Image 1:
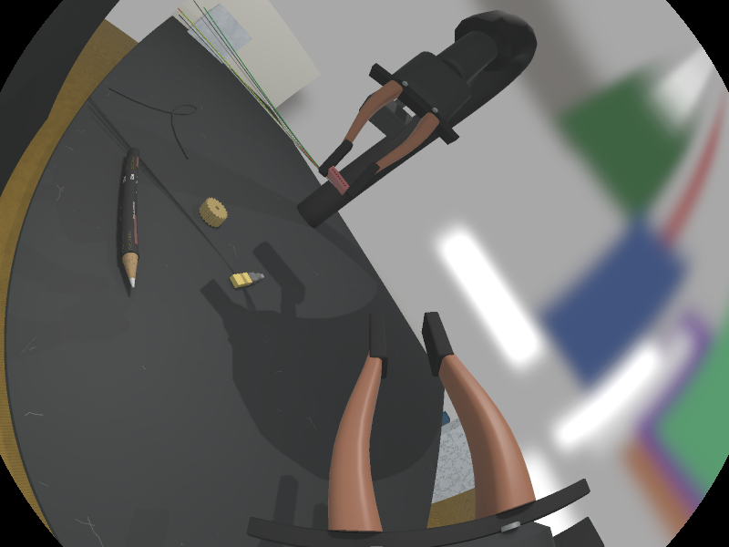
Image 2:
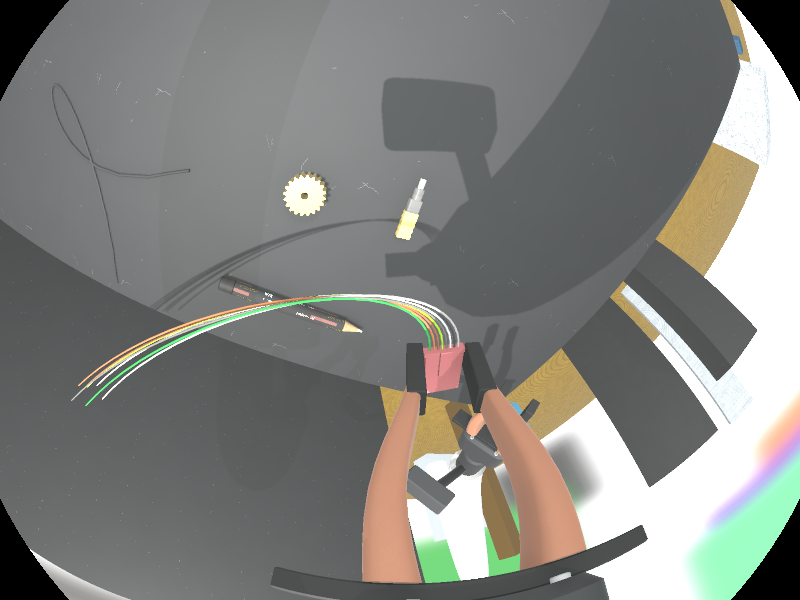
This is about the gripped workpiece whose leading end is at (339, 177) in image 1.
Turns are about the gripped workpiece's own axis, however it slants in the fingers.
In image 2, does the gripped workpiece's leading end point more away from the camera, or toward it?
Away

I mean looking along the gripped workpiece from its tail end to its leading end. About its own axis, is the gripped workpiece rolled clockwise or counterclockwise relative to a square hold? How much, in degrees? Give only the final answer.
Counterclockwise, 13°
